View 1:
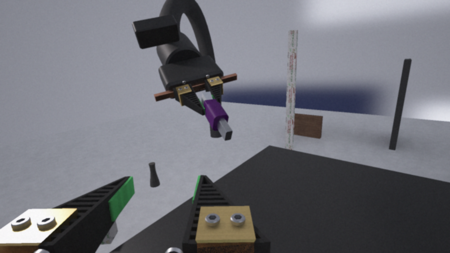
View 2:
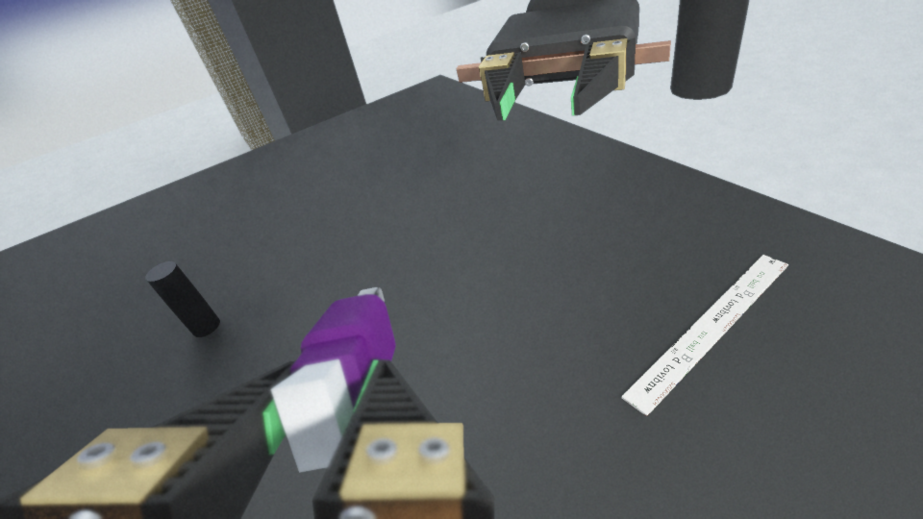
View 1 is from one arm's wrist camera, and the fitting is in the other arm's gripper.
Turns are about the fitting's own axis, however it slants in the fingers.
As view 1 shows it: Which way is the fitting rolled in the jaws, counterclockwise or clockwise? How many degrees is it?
Clockwise, 11°

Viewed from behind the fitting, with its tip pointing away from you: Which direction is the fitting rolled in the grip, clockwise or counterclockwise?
Counterclockwise

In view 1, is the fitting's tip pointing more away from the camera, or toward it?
Toward

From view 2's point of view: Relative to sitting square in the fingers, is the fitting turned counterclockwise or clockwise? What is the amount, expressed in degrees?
Counterclockwise, 11°
